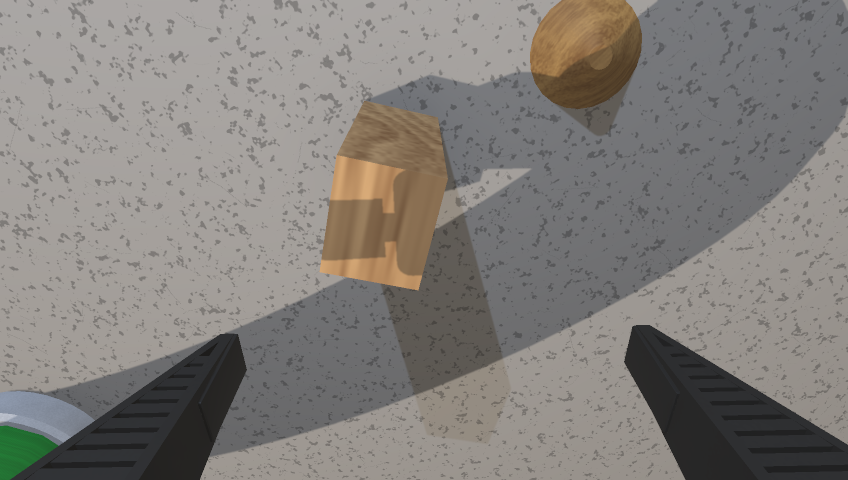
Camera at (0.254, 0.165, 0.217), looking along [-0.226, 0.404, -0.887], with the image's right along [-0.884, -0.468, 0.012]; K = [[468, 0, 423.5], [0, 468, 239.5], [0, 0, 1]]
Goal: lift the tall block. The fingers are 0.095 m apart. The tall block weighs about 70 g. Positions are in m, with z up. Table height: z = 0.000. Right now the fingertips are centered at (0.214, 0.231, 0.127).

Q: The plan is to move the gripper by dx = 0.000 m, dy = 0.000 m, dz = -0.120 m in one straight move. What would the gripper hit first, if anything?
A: The tall block
